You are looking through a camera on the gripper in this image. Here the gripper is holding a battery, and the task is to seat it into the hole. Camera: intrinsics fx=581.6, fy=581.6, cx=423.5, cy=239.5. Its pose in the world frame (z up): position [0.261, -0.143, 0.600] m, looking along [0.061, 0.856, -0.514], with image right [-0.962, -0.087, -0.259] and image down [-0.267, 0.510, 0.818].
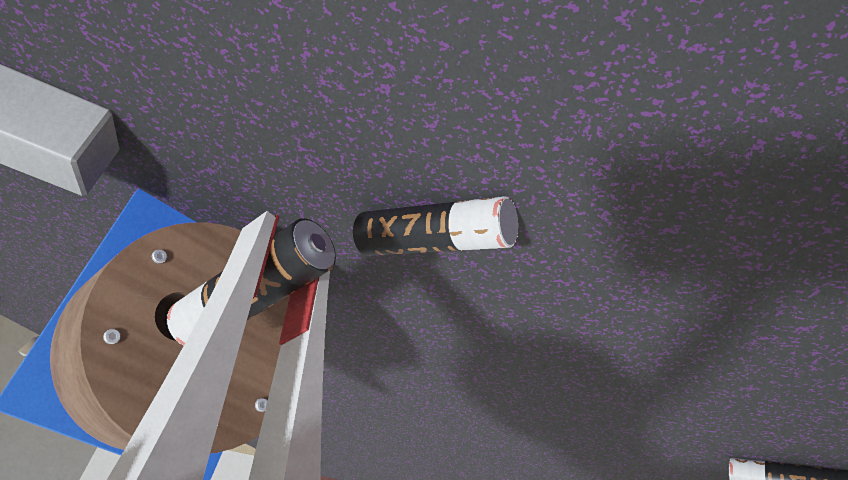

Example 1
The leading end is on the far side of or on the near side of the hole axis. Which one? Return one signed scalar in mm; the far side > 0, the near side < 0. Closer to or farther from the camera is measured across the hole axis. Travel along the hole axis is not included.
-4

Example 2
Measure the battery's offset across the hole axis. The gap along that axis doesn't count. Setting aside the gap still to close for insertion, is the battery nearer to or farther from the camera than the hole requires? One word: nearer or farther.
nearer

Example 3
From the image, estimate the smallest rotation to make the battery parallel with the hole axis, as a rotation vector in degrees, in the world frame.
[-16, 12, 7]

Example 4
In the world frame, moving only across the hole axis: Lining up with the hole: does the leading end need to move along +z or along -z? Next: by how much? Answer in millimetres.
5 mm -z

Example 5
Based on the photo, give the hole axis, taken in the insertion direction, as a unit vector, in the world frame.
[0.60, 0.80, 0.00]

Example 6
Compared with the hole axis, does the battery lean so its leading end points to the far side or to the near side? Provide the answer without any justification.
near side

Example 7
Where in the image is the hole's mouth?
(180, 316)

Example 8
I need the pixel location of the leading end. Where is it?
(190, 324)

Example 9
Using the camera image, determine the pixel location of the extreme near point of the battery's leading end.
(169, 332)

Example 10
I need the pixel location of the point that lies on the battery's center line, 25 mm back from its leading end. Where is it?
(248, 287)

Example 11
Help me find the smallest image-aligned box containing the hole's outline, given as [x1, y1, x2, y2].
[154, 292, 205, 341]

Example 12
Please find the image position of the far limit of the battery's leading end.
(209, 317)

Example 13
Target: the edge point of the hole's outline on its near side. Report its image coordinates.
(156, 326)

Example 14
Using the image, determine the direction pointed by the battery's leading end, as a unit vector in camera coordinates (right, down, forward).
[-0.77, 0.45, 0.45]

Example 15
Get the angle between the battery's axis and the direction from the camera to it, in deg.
40

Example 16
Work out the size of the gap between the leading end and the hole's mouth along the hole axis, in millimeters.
14

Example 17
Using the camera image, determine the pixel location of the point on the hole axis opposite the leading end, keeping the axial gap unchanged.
(197, 308)

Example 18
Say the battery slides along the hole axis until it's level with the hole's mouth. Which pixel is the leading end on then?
(174, 331)

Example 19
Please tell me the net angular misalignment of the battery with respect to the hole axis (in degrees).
21
